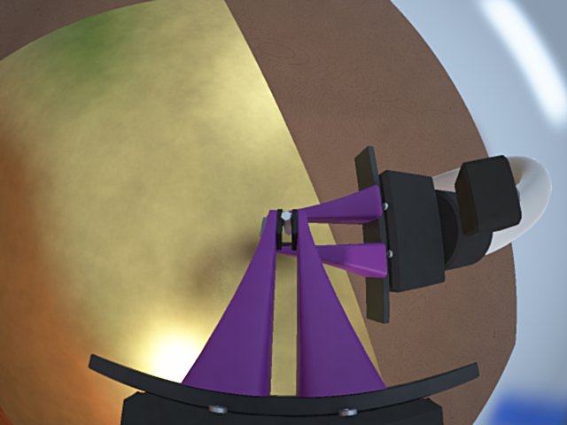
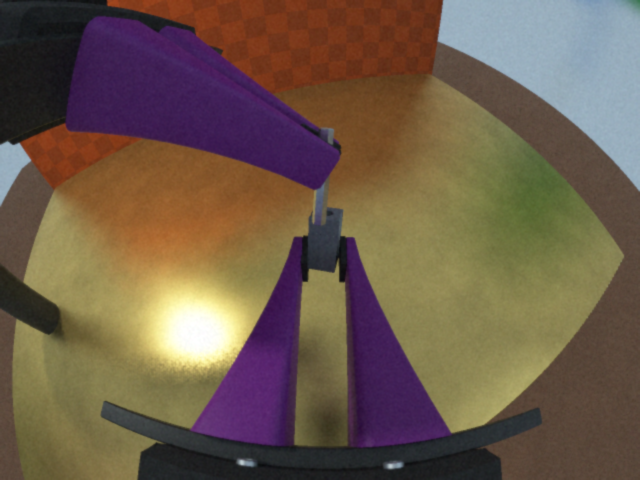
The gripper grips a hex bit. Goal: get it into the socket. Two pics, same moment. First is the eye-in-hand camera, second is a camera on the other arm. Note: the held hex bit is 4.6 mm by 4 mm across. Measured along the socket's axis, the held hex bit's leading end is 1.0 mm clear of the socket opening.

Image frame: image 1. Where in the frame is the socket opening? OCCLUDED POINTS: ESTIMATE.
(270, 227)

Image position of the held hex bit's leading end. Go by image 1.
(289, 231)

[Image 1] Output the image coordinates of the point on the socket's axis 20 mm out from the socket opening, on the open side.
(266, 218)

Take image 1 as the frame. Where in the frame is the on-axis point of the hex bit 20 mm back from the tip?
(287, 222)

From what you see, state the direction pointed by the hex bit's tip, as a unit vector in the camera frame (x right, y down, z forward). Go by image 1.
[0.06, 0.29, 0.95]

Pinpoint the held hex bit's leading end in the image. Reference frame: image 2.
(318, 223)

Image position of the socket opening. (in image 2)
(326, 212)

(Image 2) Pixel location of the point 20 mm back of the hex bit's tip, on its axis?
(323, 166)

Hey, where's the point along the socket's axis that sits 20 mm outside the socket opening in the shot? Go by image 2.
(330, 161)

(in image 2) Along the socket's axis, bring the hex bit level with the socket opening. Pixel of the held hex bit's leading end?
(318, 225)

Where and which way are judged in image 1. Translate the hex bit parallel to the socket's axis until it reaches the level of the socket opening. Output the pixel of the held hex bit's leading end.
(289, 231)

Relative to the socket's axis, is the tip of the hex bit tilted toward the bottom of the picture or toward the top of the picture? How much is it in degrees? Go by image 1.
1° down

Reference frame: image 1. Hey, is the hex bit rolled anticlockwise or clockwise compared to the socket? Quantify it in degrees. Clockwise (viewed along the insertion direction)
Can't tell exactly from this view: probably between 18° clockwise and 11° anticlockwise. I'd look again from closer, or from another side.

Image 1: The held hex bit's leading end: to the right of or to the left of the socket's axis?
right

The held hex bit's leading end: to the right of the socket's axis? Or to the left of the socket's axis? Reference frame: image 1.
right

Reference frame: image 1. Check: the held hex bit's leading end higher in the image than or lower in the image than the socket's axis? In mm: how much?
3 mm lower

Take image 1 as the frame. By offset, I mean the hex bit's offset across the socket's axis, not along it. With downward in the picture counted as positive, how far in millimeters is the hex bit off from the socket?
+3 mm

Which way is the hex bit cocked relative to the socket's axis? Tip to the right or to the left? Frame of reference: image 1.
right
